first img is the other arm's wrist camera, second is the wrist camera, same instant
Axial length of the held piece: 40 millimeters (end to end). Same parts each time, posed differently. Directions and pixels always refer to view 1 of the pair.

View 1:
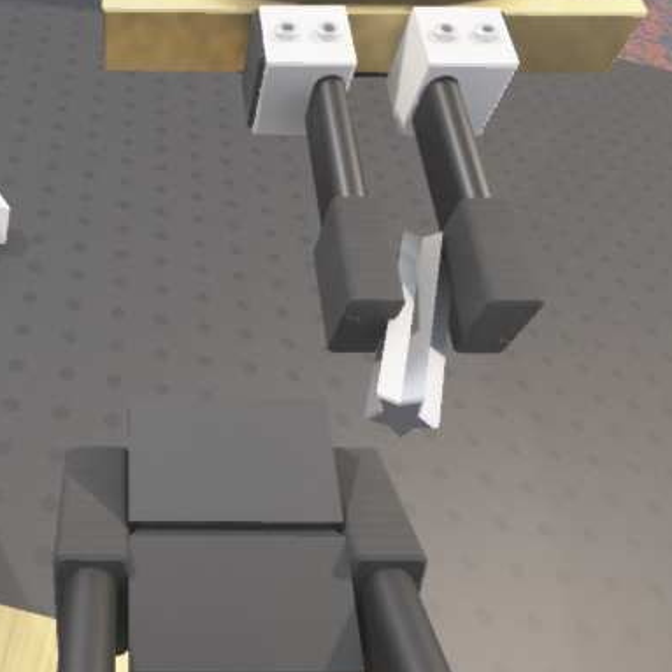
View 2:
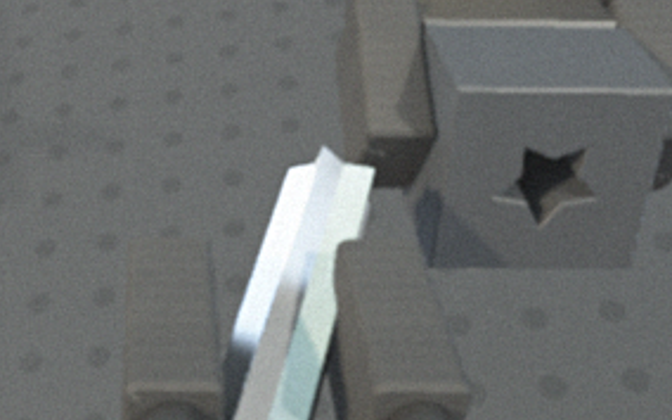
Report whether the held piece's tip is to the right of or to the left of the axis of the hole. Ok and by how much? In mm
right, 26.7 mm
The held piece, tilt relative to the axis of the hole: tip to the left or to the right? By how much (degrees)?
left, 15.8°
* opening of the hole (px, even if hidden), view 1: (217, 433)

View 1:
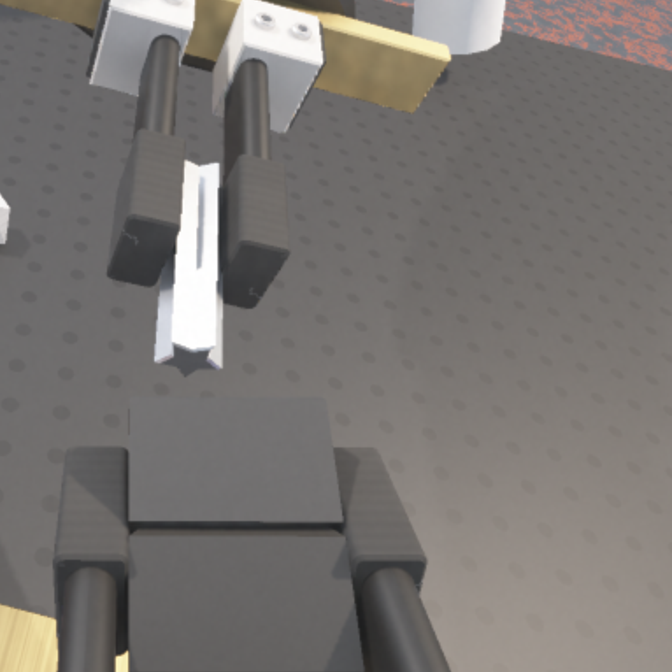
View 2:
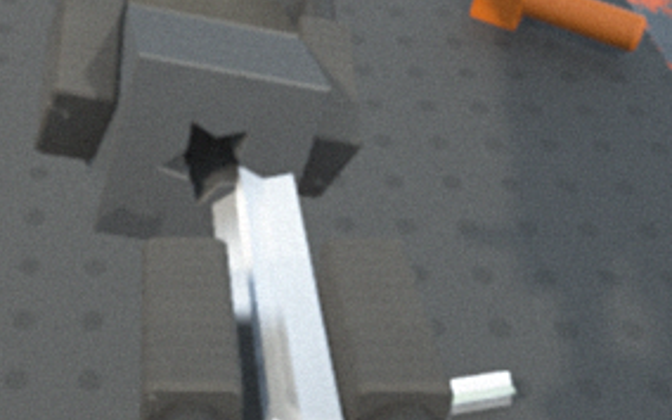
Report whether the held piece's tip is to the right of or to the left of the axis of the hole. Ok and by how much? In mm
left, 3.7 mm
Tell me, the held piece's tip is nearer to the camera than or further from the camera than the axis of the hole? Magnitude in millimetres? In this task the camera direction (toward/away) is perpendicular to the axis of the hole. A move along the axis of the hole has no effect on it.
nearer, 2.3 mm
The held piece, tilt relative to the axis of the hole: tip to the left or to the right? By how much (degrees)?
left, 3.9°
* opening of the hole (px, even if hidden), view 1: (217, 433)

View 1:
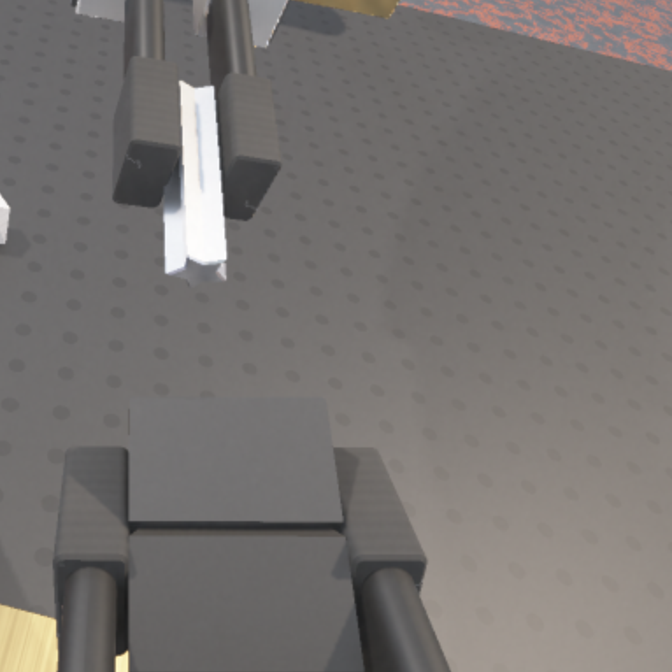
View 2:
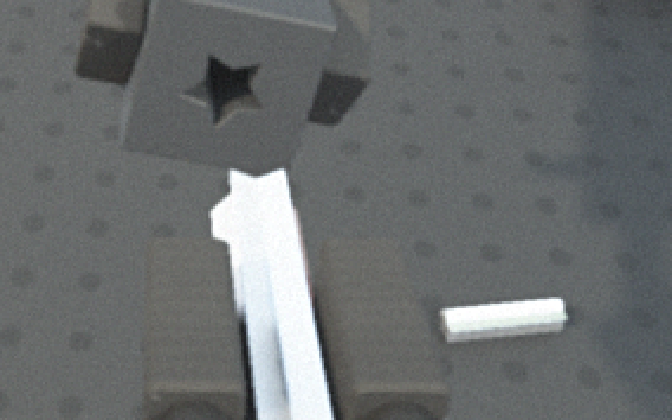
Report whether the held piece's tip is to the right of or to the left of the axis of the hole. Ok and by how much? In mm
left, 1.5 mm
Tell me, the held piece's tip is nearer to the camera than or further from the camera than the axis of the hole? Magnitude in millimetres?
nearer, 1.3 mm
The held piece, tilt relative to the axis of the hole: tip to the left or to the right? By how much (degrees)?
0.0°
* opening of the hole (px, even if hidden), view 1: (217, 433)

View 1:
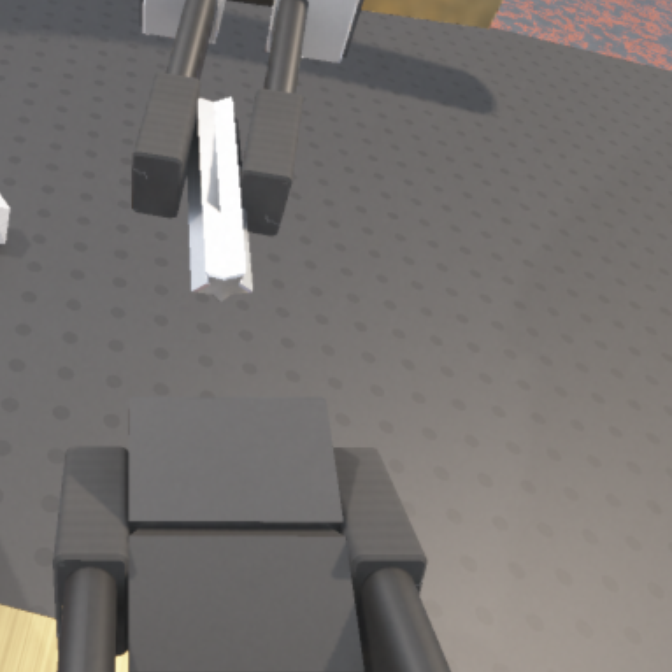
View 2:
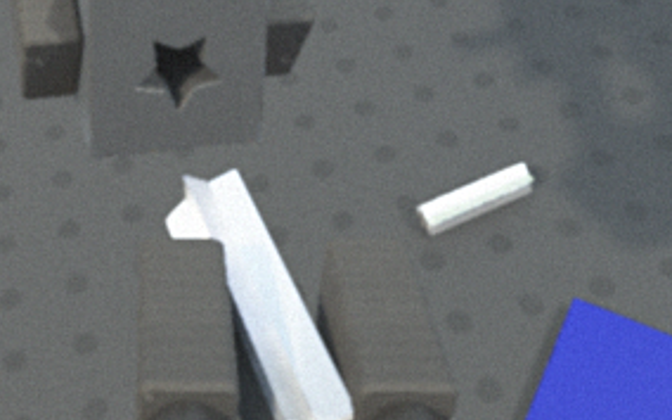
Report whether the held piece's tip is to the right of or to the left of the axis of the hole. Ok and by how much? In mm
right, 2.4 mm
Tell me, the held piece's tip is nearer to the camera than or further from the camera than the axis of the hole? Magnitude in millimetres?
further, 3.3 mm
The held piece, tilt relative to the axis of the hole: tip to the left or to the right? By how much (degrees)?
left, 0.4°
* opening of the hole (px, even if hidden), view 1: (217, 433)

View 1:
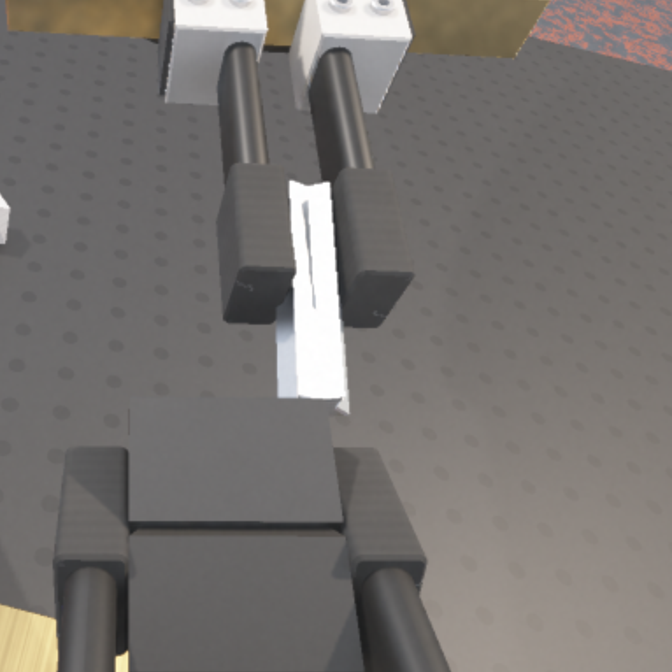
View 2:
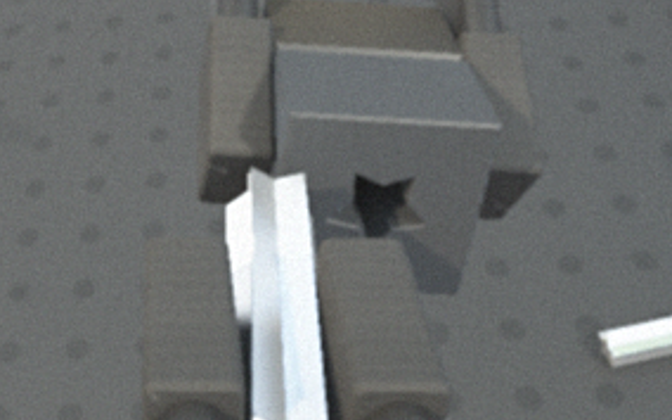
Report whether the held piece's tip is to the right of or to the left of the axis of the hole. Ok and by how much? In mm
right, 14.7 mm
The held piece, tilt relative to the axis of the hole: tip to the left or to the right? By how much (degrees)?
left, 4.2°
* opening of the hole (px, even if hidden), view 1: (217, 433)

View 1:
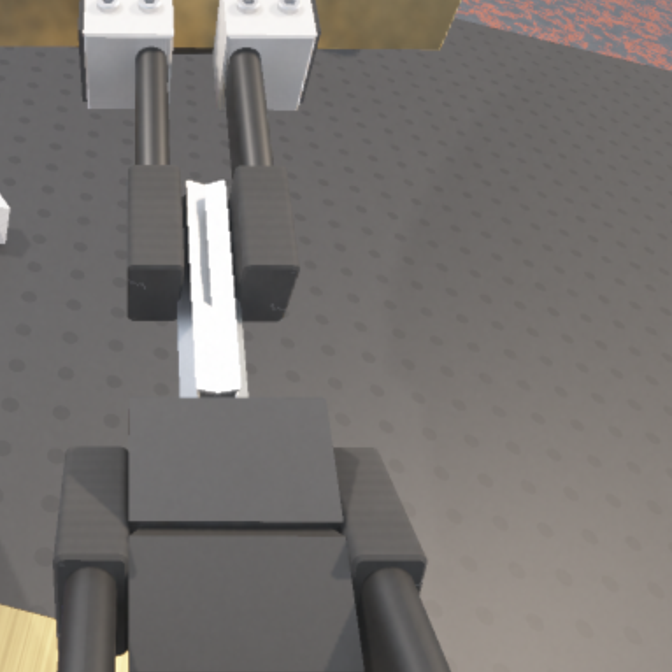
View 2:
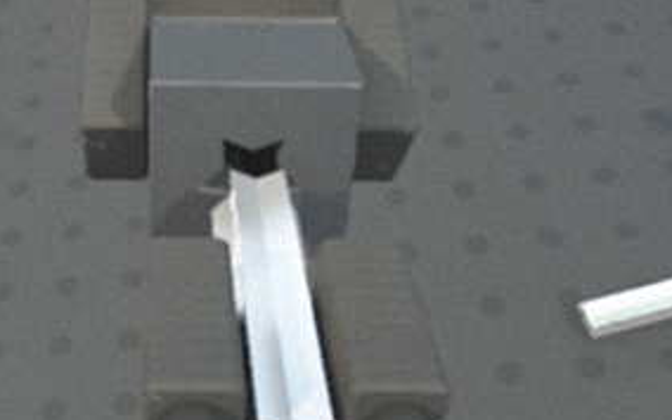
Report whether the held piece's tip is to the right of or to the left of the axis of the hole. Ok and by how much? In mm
0.0 mm
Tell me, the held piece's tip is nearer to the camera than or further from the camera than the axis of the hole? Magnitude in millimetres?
0.0 mm
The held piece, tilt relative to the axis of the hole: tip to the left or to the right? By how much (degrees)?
0.0°
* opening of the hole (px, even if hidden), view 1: (217, 433)
